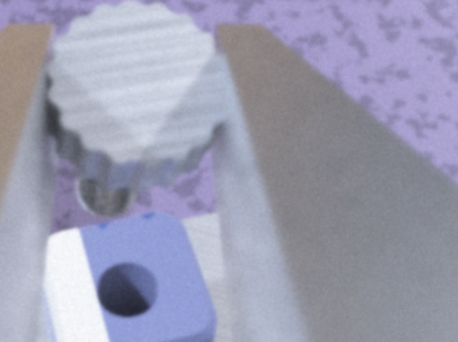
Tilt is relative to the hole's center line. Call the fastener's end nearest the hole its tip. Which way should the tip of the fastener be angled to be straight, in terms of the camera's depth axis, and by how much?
Toward the camera, 16°
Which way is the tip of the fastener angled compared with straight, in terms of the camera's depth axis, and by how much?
Away from the camera, 16°
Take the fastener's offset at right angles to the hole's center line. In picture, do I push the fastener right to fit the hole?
Yes
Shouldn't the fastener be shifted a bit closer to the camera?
Yes
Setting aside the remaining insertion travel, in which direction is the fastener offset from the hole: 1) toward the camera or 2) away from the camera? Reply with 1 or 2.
2
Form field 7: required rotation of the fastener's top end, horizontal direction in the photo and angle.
Left, 7°
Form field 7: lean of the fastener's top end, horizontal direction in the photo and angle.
Right, 7°
